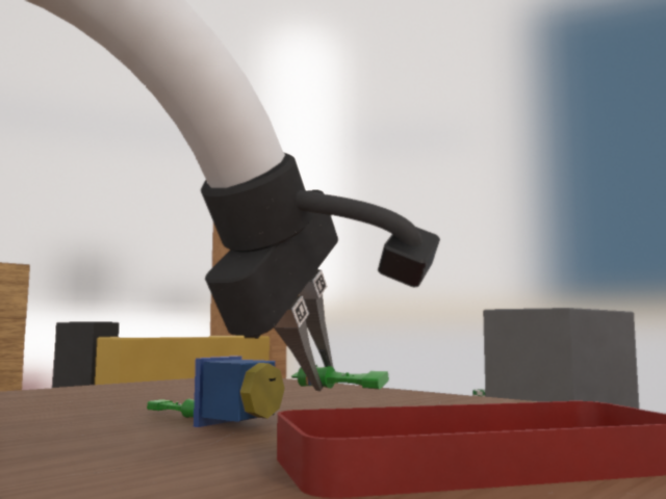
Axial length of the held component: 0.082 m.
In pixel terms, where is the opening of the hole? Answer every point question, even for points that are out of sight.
(272, 379)

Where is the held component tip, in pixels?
(293, 375)

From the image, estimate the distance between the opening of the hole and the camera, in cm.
54.5 cm

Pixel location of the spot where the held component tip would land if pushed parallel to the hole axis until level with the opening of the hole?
(268, 373)

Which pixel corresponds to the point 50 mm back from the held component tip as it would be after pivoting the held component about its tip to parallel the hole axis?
(343, 378)

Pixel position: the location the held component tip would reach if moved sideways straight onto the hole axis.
(297, 381)

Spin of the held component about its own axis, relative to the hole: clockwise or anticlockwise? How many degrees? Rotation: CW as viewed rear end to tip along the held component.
Unclear from this view: probably between 11° clockwise and 23° anticlockwise. I'd look again from closer, or from another side.

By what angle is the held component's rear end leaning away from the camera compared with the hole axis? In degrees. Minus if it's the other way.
5

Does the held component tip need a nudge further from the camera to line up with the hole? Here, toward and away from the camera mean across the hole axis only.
yes

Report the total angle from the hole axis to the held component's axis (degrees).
5°
